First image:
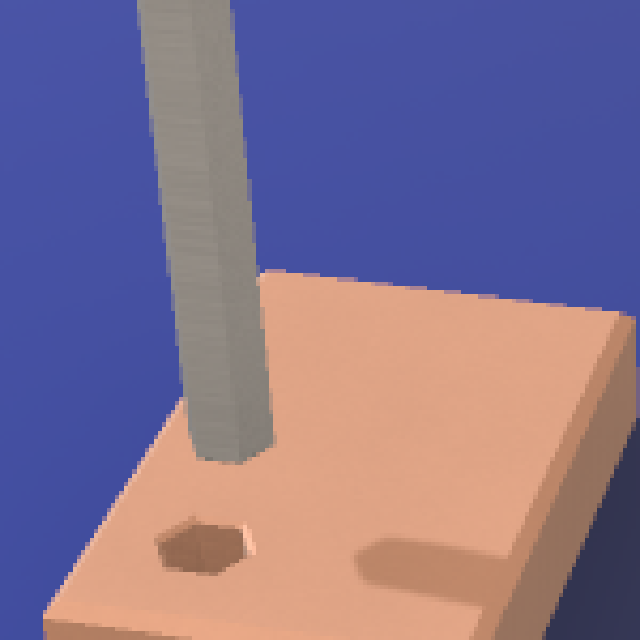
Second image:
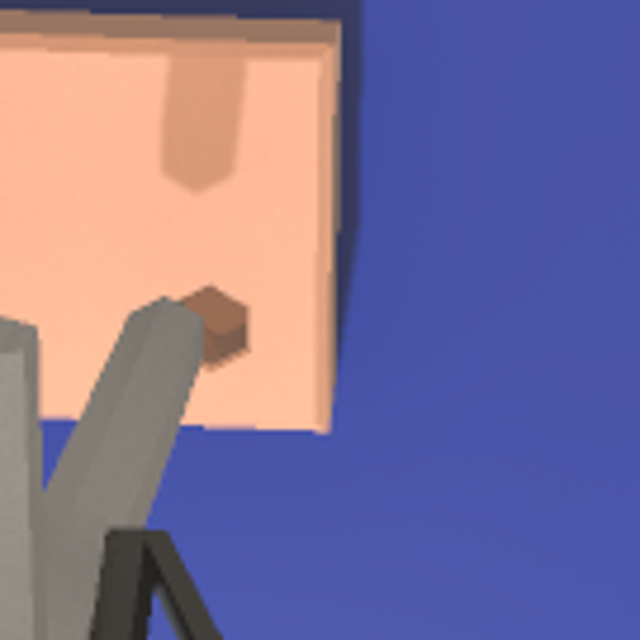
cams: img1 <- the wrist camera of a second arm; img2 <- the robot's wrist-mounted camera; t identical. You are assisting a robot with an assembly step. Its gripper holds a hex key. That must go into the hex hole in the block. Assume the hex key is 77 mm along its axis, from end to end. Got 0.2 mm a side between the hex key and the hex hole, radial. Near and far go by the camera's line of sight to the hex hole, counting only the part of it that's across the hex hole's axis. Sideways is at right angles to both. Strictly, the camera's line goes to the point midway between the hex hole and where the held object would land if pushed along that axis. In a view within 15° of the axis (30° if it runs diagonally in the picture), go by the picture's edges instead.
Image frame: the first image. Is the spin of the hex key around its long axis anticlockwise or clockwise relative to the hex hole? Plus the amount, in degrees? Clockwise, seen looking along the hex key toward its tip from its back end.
0.0°

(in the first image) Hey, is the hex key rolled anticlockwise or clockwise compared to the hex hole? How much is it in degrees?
0.0°

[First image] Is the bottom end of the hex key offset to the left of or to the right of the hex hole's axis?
Right

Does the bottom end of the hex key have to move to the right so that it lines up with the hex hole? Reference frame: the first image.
No

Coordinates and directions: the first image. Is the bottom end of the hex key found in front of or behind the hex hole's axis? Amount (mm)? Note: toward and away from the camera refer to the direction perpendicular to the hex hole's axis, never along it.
Behind, 2 mm

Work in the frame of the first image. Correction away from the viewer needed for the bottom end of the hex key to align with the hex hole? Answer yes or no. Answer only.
No
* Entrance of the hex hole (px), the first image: [205, 544]
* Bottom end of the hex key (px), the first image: [232, 443]
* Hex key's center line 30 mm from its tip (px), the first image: [196, 124]
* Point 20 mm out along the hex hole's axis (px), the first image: [181, 344]
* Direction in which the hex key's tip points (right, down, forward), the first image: [-0.02, 0.80, 0.61]
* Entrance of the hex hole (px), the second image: [209, 327]
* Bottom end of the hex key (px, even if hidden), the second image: [166, 334]
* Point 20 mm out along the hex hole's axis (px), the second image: [181, 406]
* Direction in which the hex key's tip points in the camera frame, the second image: [0.05, -0.08, 1.00]
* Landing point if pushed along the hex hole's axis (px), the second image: [180, 302]
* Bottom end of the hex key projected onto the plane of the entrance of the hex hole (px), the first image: [241, 529]
